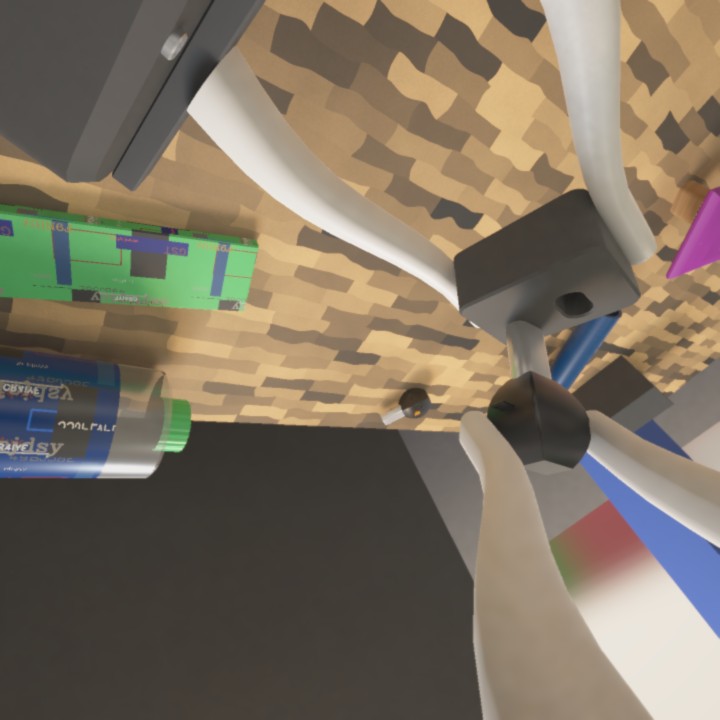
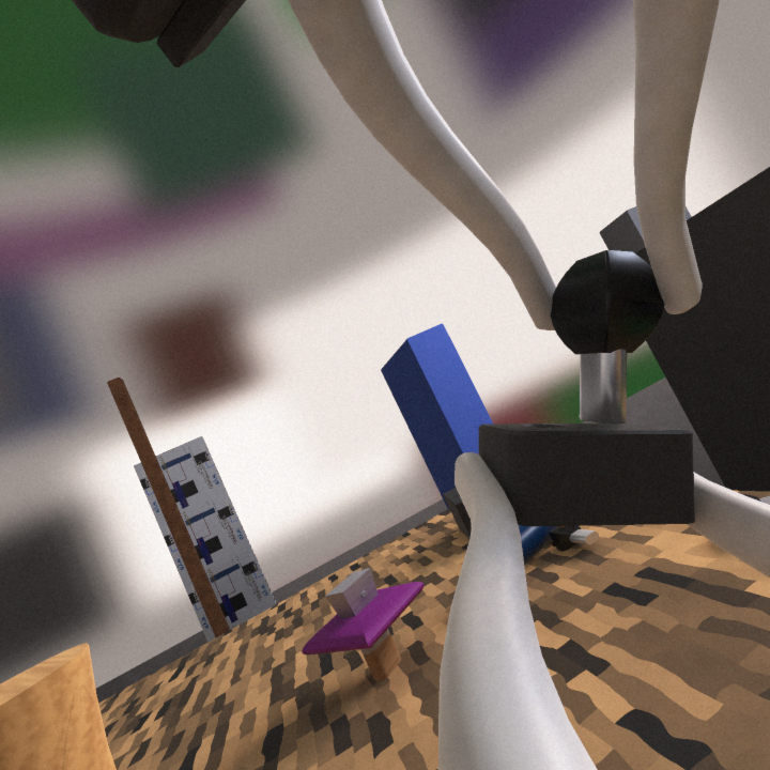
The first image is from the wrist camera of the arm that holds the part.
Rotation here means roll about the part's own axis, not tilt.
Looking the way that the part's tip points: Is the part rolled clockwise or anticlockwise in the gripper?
Clockwise
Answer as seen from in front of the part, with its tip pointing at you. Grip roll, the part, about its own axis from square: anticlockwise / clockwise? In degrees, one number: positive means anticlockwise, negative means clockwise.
32
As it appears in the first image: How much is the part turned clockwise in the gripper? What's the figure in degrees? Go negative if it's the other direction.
32
